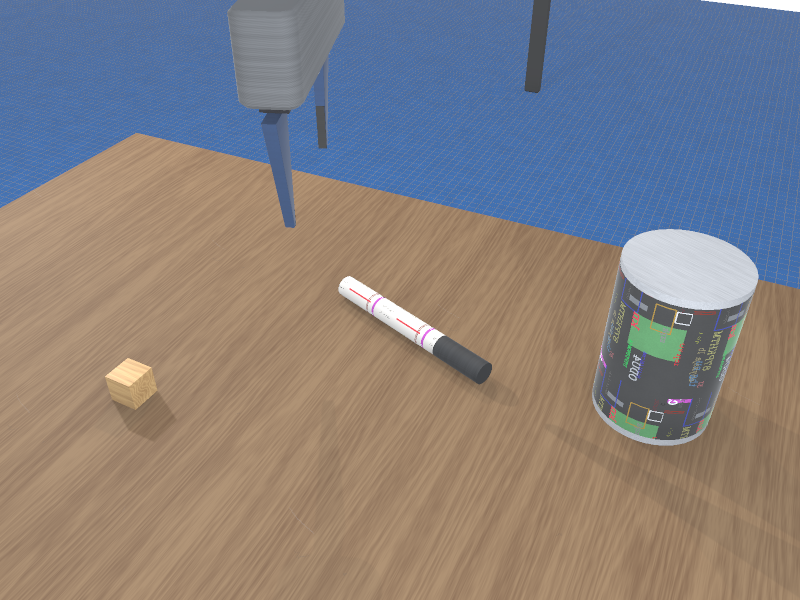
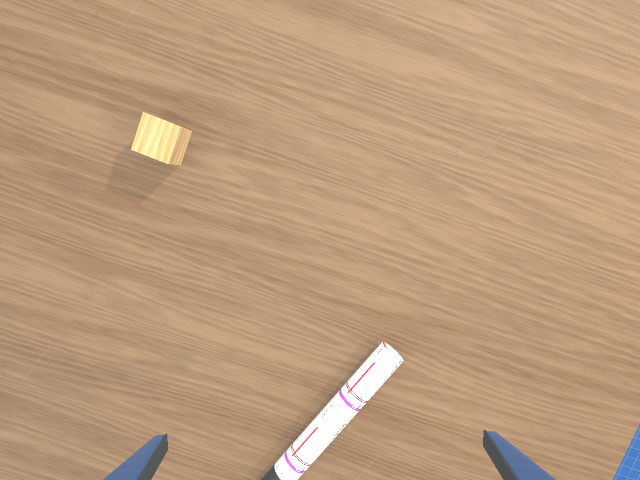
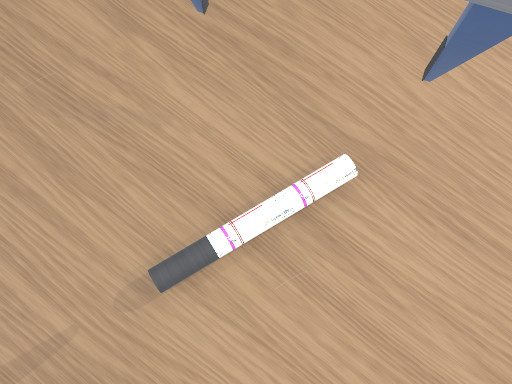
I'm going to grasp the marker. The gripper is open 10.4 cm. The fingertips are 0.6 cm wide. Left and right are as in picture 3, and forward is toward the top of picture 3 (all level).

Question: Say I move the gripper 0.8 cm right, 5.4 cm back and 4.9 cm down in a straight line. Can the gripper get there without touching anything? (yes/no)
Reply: yes
